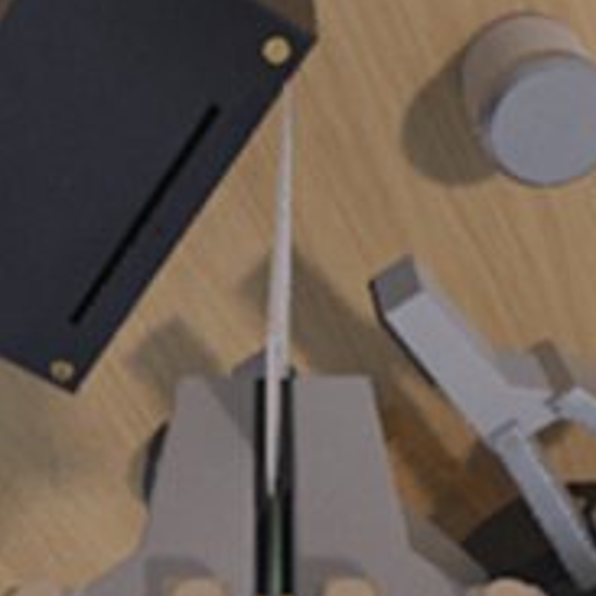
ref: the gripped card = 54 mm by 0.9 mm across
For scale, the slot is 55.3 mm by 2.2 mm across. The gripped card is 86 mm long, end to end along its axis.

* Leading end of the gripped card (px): [287, 225]
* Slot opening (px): [141, 221]
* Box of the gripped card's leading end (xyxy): [284, 90, 290, 346]
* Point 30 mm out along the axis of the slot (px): [123, 298]
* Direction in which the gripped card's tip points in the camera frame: [0.03, -0.47, 0.88]
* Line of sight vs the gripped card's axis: 25 degrees
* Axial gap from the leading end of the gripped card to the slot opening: 11 mm
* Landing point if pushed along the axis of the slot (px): [286, 201]
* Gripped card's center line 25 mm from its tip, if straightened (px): [288, 292]
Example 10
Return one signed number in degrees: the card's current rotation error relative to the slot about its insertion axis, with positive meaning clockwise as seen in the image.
-33
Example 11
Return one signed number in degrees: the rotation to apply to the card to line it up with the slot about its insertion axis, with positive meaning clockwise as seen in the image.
33
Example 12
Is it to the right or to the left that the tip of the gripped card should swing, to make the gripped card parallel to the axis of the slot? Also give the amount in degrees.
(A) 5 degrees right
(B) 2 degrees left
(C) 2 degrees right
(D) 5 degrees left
B
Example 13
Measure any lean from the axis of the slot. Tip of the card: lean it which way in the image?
Left
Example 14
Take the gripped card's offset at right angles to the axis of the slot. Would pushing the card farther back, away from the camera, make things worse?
No
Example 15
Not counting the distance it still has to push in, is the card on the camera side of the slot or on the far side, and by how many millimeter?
On the camera side, 8 mm.
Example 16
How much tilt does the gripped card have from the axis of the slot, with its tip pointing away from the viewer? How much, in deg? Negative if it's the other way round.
+1
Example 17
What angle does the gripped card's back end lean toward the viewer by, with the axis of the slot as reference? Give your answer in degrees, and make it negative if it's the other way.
+1
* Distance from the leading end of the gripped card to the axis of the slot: 28 mm
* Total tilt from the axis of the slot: 2 degrees
